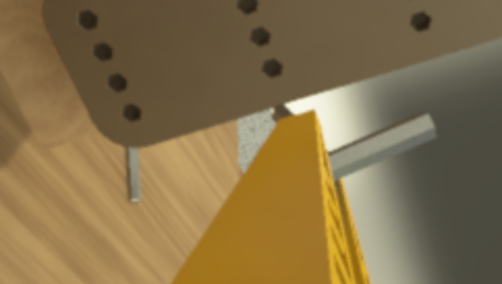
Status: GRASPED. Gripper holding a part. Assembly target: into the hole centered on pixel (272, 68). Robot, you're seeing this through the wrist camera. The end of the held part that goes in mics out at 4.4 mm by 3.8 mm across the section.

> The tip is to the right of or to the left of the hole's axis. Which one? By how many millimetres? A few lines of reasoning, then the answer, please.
Tip at (281, 113), hole at (272, 68)
Gap along the axis ≈ 27.8 mm
Pushed straight in, it lands at (287, 64)
Its miss has a component of 14.5 px right
Scale that way ≈ 4.1 px/mm
Offset = 14.5 / 4.1 = 3.5 mm
Answer: 3.5 mm right
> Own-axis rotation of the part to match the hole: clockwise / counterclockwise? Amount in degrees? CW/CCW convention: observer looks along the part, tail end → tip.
Unclear from this view: somewhere between 8° clockwise and 21° counterclockwise. I'd look again from closer, or from another side.
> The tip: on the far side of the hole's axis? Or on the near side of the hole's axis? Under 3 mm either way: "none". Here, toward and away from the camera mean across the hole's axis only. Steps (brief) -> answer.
Tip at (281, 113), hole at (272, 68)
Gap along the axis ≈ 27.8 mm
Pushed straight in, it lands at (287, 64)
Its miss has a component of 6.9 px to the near side
Scale that way ≈ 3.79 px/mm
Offset = 6.9 / 3.79 = 1.8 mm
Answer: none
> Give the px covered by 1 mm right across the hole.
4.1
